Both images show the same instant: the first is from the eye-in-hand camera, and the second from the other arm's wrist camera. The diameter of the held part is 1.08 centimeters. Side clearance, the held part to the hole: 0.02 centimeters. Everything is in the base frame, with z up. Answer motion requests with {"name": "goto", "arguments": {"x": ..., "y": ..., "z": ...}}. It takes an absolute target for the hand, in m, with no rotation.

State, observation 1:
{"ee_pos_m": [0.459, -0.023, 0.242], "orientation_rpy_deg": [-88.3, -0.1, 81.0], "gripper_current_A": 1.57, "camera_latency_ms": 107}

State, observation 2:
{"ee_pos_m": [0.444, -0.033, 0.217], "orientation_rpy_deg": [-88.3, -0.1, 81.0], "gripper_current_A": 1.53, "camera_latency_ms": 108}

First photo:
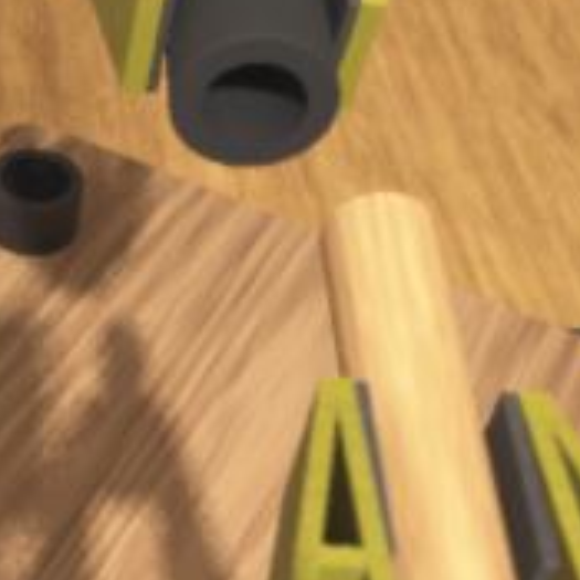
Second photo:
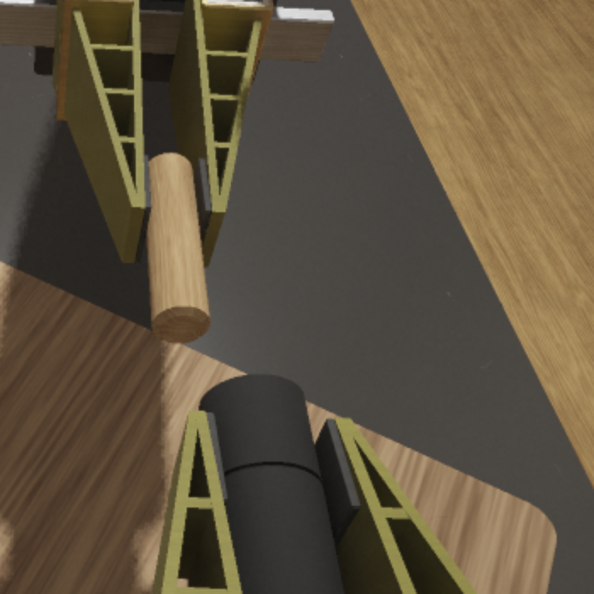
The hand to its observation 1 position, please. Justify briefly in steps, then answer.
Now at [0.444, -0.033, 0.217]
Move by [0.015, 0.010, 0.025]
x: 0.444 + 0.015 = 0.459
y: -0.033 + 0.010 = -0.023
z: 0.217 + 0.025 = 0.242
So: {"name": "goto", "arguments": {"x": 0.459, "y": -0.023, "z": 0.242}}
